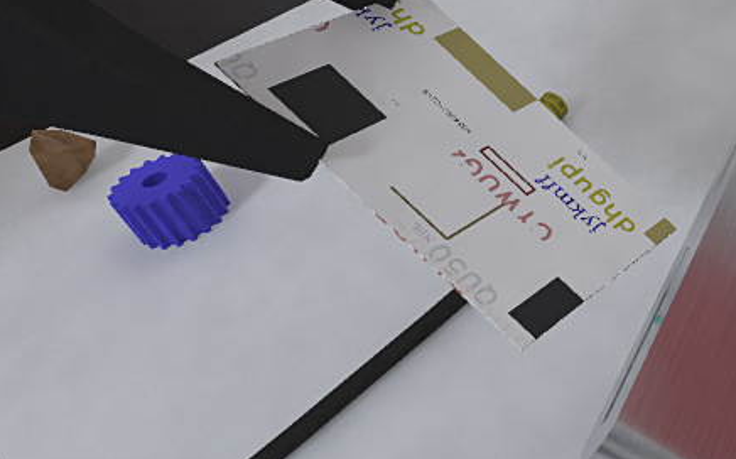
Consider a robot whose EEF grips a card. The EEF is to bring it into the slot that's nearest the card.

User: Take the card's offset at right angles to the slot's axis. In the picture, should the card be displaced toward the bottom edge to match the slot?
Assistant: Yes
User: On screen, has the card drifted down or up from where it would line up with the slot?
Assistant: Up
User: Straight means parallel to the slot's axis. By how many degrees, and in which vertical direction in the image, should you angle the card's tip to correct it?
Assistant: 10° up
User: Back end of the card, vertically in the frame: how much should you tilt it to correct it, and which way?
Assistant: 10°, down
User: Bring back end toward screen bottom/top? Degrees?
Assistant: Toward screen bottom, 10°
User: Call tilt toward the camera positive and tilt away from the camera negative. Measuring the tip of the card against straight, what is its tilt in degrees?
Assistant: +17°
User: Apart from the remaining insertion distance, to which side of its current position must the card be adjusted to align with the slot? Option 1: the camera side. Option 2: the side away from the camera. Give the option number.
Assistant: 2
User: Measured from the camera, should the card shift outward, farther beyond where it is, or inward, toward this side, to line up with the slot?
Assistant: Outward
